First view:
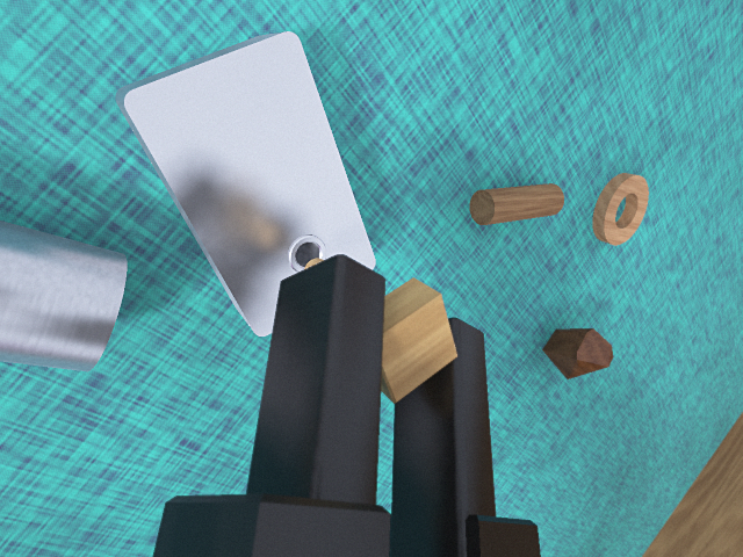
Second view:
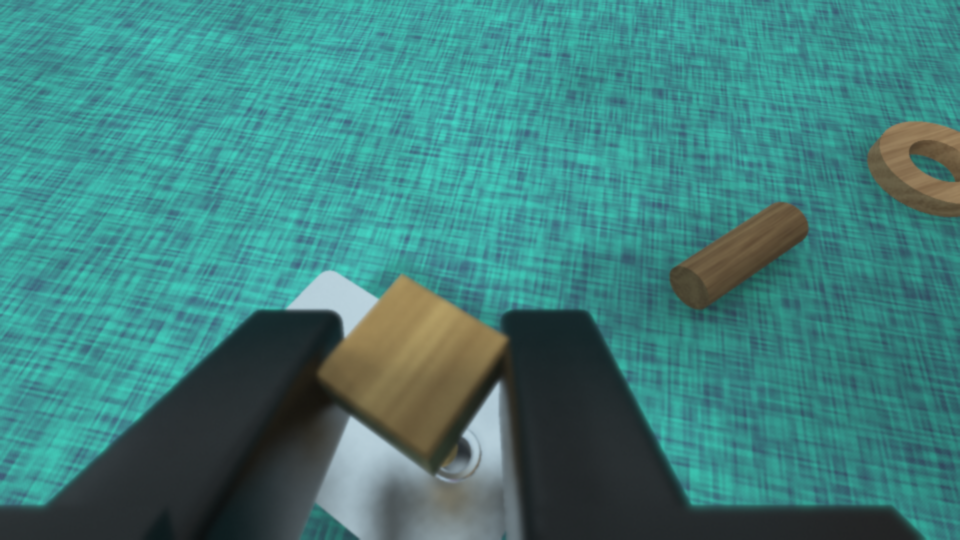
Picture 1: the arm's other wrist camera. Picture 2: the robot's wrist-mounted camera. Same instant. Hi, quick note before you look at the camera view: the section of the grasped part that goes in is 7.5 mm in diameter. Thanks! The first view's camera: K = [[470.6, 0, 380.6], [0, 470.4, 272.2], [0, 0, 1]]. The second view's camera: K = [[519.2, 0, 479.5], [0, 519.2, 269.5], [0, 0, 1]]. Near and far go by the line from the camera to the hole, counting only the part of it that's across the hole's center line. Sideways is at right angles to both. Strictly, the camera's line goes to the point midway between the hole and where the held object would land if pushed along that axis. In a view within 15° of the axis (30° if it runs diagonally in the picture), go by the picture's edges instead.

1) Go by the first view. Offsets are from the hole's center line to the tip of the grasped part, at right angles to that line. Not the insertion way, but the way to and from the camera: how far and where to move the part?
2.1 mm farther from the camera
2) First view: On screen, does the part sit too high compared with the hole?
No
